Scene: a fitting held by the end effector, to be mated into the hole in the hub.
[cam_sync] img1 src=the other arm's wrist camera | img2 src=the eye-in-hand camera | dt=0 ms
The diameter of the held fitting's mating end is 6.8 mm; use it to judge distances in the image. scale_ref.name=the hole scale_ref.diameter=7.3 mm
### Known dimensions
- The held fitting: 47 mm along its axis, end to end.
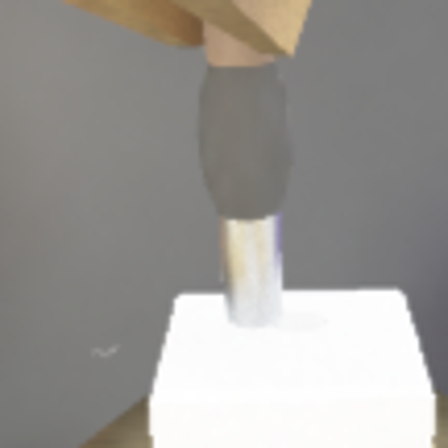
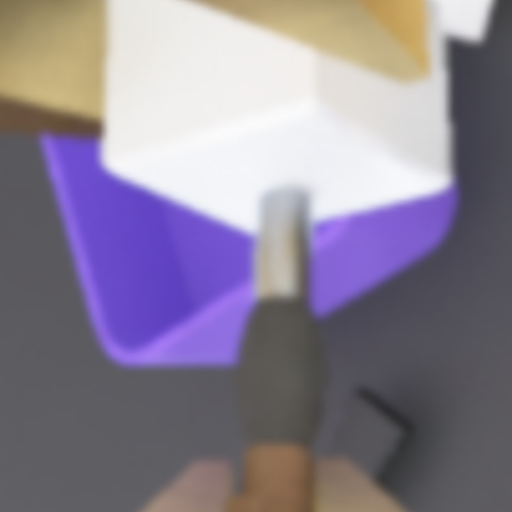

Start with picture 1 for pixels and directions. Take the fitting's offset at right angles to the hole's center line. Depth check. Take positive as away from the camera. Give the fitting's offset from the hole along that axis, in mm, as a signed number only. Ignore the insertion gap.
-9.4
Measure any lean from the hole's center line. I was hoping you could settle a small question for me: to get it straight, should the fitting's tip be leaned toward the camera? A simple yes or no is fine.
Yes
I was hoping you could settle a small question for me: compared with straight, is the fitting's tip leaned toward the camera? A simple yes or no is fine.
No
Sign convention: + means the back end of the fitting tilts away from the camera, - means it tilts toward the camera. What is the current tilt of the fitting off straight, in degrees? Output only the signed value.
-5
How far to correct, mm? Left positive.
-5.4 mm
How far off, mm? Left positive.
5.4 mm
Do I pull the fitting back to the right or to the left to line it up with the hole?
right
